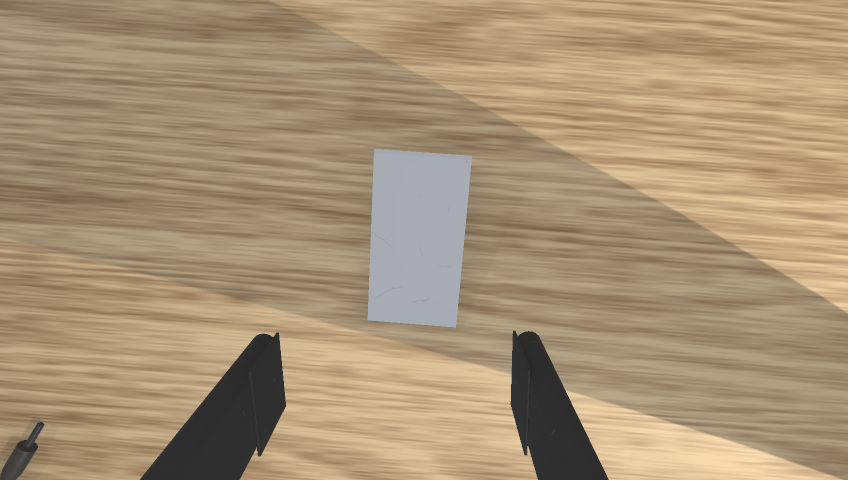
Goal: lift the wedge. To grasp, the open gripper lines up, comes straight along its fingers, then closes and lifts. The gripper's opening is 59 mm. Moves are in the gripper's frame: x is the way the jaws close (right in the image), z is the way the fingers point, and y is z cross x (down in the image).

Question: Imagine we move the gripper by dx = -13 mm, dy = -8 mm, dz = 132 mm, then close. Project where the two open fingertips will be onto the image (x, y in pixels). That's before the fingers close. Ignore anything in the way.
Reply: (332, 227) and (446, 225)

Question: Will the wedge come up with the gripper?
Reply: No.

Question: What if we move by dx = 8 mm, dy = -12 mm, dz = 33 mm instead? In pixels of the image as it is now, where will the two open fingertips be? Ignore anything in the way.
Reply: (335, 283) and (522, 281)

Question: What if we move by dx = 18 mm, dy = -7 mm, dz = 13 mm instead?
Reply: (357, 323) and (569, 321)

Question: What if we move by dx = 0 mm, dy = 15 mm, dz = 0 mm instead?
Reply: (287, 421) and (510, 420)
